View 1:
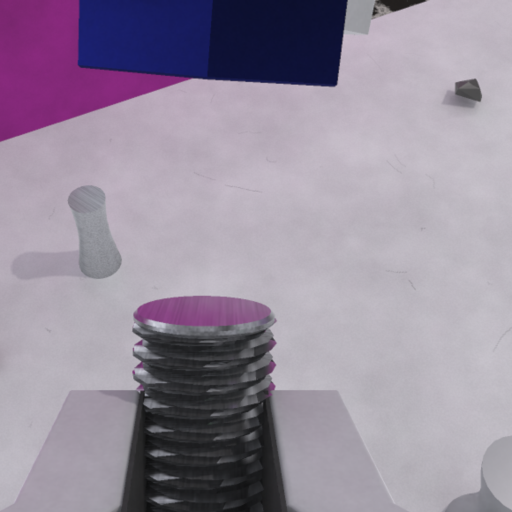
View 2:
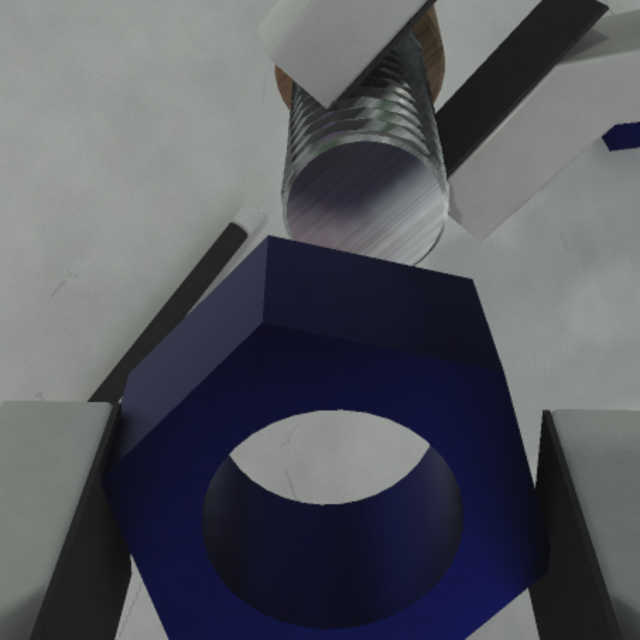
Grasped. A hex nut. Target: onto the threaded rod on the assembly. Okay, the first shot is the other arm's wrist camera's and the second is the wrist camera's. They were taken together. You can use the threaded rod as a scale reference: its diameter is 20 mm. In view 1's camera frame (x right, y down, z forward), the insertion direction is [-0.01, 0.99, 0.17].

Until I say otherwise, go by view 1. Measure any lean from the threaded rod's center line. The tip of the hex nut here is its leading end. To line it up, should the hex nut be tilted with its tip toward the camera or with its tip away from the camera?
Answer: Tilt it 7° with its tip toward the camera.
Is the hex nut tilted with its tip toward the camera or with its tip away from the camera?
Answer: It's tilted 7° with its tip away from the camera.
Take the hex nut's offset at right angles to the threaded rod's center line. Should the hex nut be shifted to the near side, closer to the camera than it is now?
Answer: Yes
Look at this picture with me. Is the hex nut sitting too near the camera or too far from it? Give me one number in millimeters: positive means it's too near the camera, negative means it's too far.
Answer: -5.4 mm
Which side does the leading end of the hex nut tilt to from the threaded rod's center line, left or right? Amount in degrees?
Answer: 4 degrees left
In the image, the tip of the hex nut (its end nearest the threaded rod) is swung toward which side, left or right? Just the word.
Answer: left
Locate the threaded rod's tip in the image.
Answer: [204, 309]
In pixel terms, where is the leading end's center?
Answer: [208, 75]
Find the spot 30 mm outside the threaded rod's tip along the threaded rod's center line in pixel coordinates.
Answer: [205, 81]
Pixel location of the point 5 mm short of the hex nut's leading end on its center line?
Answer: [210, 36]
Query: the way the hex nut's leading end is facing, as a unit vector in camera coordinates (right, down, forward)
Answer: [-0.07, 0.96, 0.29]
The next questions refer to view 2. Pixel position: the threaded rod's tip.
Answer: [365, 212]
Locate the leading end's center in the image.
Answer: [328, 410]
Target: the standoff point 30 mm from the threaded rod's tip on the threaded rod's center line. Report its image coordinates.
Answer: [371, 370]
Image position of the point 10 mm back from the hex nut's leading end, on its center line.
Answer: [330, 473]
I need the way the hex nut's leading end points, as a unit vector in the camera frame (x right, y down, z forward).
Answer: [-0.04, -0.37, 0.93]
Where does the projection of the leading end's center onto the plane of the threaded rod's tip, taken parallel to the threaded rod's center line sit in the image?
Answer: [330, 240]
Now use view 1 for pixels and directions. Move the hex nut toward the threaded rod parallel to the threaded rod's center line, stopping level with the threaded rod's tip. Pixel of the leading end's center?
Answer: [206, 301]
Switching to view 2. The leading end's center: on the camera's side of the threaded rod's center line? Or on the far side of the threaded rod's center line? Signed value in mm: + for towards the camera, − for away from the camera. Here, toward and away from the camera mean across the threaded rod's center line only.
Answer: -3.6
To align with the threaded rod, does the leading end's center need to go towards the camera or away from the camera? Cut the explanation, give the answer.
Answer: Towards
